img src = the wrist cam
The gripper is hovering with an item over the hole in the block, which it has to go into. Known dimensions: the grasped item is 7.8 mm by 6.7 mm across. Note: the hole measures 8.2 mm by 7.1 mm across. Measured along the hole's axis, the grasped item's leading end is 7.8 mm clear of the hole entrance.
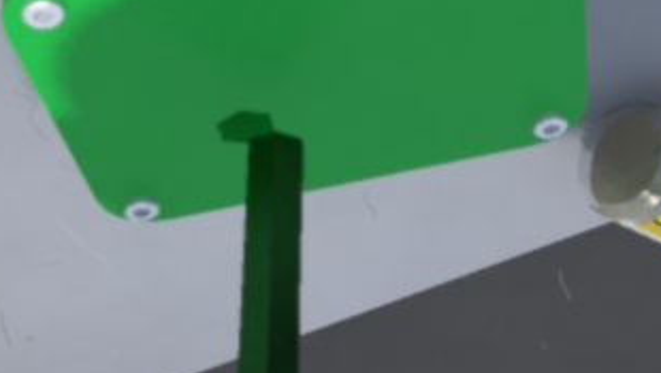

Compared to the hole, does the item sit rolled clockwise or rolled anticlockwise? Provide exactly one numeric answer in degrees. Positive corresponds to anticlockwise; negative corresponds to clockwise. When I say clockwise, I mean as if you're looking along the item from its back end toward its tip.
-8
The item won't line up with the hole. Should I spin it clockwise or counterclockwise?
Spin it 8° counterclockwise.
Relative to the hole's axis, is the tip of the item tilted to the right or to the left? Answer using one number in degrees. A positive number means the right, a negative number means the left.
8
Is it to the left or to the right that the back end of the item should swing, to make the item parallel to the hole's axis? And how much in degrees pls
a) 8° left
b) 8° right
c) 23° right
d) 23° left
b
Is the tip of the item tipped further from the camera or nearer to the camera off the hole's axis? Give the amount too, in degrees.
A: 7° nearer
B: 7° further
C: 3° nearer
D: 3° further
C
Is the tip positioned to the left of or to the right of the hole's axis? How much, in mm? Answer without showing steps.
Right, 3.6 mm
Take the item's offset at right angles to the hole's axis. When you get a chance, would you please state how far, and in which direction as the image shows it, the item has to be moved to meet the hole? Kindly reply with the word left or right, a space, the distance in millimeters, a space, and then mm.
left 3.6 mm
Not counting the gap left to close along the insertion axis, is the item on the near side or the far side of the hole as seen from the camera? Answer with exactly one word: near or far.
near
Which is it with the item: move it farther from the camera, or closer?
Move it farther from the camera, 7.0 mm.
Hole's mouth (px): (245, 127)
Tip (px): (276, 144)
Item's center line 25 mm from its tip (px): (269, 337)
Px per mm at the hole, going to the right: 7.6
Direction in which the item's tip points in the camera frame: [0.00, -0.78, 0.62]
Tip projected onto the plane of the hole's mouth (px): (269, 92)
